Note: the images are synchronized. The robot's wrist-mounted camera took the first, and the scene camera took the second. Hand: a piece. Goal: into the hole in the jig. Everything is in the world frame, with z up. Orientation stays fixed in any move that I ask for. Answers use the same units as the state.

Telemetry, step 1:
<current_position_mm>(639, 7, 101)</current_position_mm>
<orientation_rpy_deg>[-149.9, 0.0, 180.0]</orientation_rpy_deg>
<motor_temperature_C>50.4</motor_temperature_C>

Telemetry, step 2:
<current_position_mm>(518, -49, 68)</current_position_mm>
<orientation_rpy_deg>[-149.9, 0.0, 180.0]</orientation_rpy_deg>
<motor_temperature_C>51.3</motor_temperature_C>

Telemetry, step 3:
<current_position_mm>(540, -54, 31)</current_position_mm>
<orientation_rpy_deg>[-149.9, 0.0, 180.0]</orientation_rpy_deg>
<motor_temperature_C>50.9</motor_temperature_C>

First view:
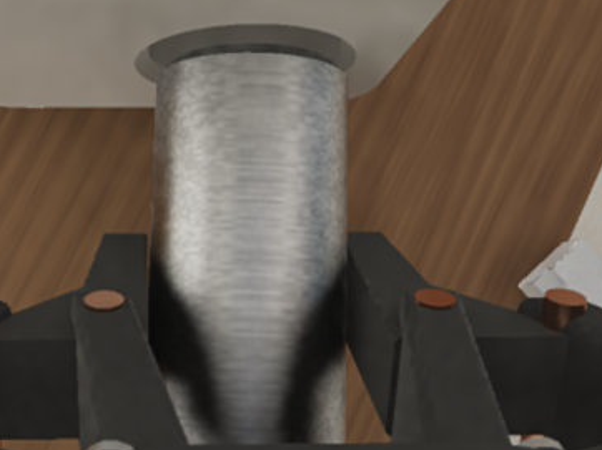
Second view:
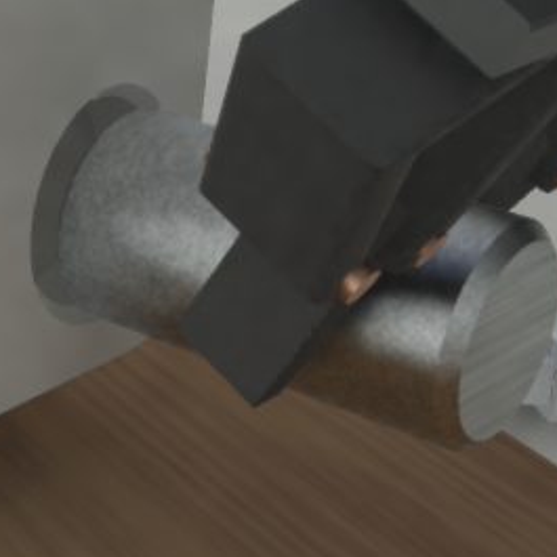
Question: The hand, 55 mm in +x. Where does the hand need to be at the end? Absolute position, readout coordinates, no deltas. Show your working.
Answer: Now at (540, -54, 31)
Move by (55, 0, 0)
x: 540 + 55 = 595
y: -54 + 0 = -54
z: 31 + 0 = 31
=> (595, -54, 31)
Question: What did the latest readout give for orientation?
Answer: [-149.9, 0.0, 180.0]
